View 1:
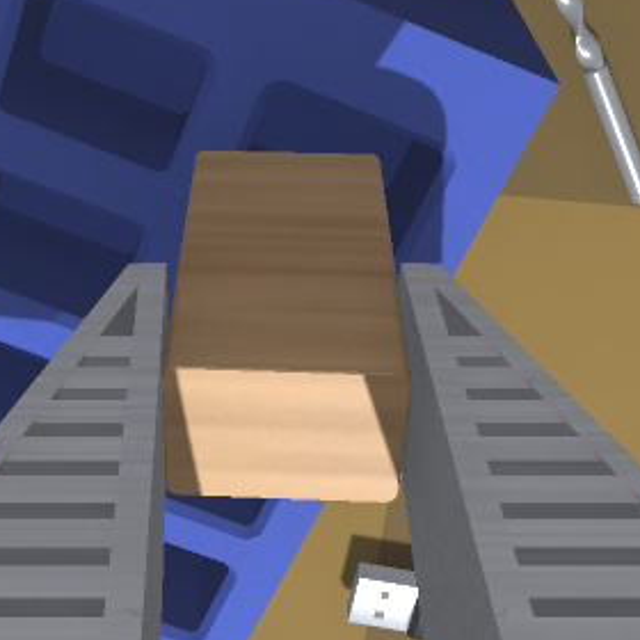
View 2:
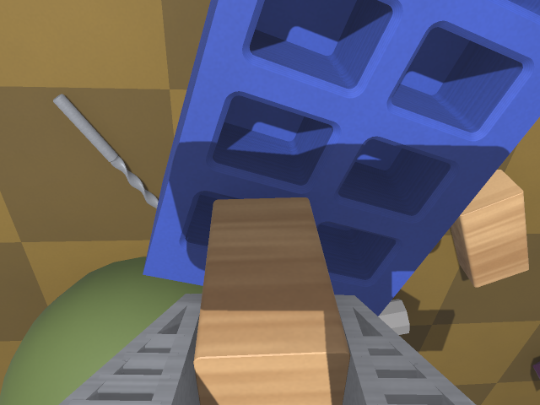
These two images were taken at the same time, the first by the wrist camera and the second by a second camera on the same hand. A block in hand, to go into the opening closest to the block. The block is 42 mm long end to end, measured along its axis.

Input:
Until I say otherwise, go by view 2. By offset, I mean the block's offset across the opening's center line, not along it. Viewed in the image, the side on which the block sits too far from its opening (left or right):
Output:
Right
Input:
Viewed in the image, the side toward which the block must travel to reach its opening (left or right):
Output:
Left
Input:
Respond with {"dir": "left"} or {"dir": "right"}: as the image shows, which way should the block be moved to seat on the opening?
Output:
{"dir": "left"}
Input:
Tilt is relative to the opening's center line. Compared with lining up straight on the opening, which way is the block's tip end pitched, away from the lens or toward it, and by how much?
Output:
Away from the lens, 5°
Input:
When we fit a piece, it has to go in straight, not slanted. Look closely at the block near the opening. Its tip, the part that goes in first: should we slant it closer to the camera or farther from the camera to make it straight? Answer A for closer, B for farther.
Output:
A
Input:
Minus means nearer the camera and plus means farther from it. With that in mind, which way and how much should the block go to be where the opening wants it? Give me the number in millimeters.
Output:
+3 mm
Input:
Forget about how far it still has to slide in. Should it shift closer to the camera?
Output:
No
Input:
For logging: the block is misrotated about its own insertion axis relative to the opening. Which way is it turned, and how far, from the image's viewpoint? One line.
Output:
counterclockwise 21 degrees
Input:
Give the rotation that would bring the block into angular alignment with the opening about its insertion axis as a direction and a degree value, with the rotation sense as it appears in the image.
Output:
clockwise 21 deg
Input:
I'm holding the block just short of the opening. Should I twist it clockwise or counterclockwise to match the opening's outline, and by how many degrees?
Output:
Clockwise, 21 degrees.
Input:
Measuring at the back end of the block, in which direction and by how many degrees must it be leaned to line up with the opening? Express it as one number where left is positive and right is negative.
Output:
-2°
